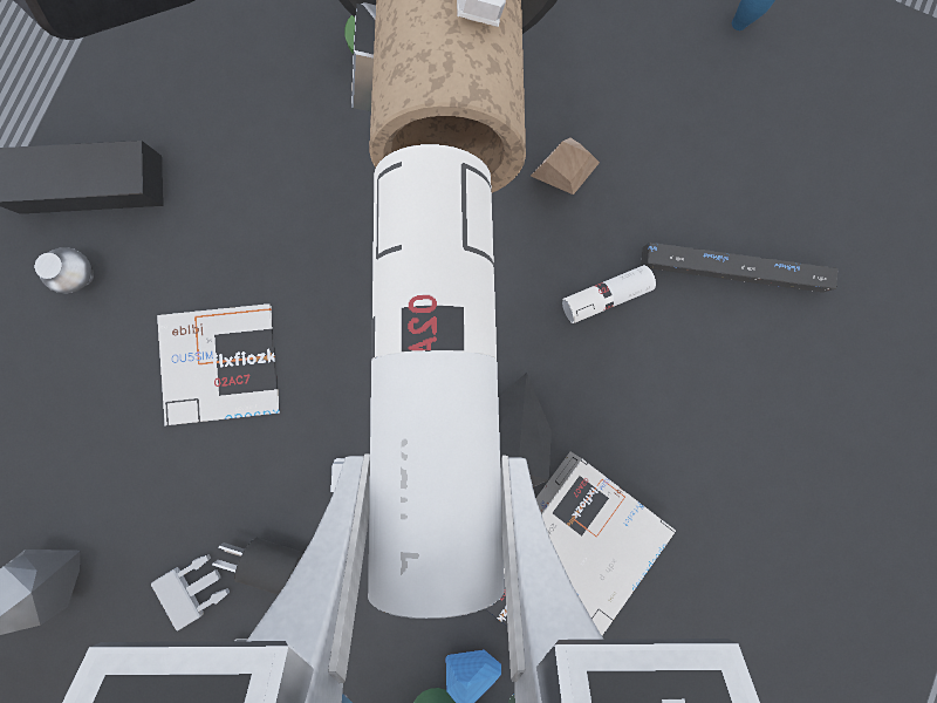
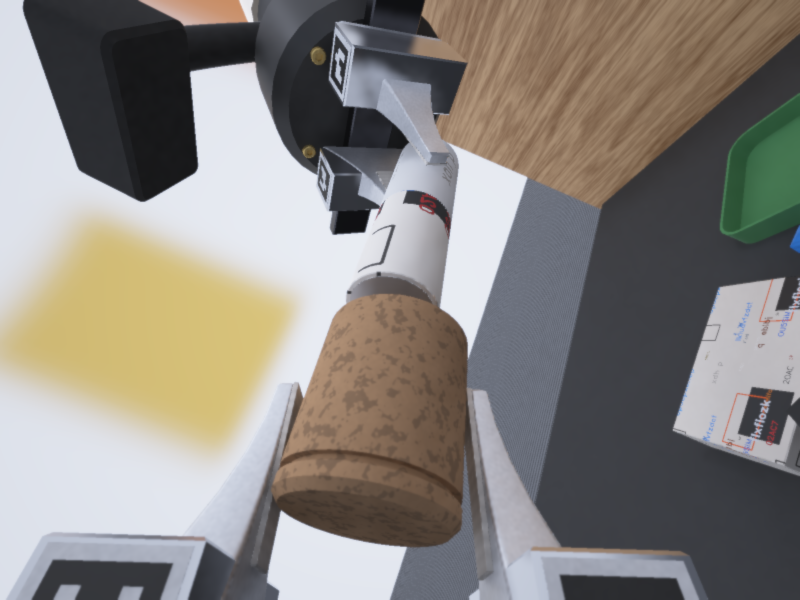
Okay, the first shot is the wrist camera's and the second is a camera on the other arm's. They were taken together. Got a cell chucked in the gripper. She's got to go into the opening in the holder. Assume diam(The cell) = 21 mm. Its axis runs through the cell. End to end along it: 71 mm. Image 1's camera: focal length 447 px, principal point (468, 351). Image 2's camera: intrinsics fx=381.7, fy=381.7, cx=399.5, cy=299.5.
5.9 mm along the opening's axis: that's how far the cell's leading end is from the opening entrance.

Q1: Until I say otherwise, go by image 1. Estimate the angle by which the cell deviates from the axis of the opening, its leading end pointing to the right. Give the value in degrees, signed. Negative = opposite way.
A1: -1
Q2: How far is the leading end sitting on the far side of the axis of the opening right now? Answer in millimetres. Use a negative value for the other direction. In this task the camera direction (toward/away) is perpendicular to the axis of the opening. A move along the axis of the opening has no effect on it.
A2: -3
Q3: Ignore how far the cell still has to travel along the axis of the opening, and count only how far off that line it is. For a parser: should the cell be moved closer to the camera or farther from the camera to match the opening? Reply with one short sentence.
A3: It should be moved farther from the camera.
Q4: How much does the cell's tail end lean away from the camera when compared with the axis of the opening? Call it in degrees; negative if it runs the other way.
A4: 1
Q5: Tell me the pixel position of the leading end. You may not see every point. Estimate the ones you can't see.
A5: (433, 178)
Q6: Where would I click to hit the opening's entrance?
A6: (448, 161)
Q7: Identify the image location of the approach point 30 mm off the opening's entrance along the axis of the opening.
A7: (447, 311)
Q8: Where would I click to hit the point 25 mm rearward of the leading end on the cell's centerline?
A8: (434, 311)
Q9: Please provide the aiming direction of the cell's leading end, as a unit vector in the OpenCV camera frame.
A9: [-0.02, -0.99, 0.17]
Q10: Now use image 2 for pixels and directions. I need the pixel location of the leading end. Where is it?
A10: (391, 309)
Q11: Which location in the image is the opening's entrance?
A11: (398, 341)
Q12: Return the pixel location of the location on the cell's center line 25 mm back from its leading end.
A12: (408, 242)
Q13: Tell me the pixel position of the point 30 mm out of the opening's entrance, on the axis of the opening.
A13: (415, 253)
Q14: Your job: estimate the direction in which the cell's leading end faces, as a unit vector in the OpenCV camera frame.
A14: [-0.17, 0.69, -0.70]
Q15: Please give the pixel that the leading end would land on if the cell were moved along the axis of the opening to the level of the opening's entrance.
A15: (386, 329)
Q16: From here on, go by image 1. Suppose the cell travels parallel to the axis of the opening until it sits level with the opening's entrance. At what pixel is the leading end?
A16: (433, 150)
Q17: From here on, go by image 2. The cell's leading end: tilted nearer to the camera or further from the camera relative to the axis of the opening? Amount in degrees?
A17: 1° nearer
